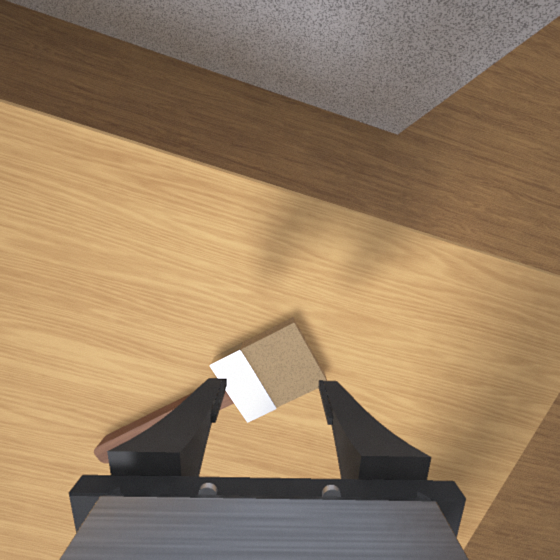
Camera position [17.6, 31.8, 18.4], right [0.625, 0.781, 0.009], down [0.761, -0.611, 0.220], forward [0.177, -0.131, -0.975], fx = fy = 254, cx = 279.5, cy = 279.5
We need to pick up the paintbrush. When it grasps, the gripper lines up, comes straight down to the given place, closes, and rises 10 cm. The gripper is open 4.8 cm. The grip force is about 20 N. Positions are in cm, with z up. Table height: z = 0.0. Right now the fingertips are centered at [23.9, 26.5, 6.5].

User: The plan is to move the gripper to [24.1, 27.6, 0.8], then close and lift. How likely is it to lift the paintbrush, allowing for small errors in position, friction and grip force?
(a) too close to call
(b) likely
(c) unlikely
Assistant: c

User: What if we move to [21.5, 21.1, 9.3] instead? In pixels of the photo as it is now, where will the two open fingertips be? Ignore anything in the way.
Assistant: [83, 452] and [195, 454]

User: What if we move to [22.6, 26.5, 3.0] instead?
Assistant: [224, 334] and [297, 336]

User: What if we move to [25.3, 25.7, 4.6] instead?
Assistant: [239, 386] and [317, 387]

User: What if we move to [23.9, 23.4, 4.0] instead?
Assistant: [199, 383] and [273, 385]

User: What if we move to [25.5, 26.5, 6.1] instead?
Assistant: [248, 396] and [334, 397]

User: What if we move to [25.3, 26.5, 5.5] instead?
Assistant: [247, 387] and [330, 389]

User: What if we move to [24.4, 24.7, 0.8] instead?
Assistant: [229, 353] and [292, 355]

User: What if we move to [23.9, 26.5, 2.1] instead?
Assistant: [239, 343] and [308, 344]
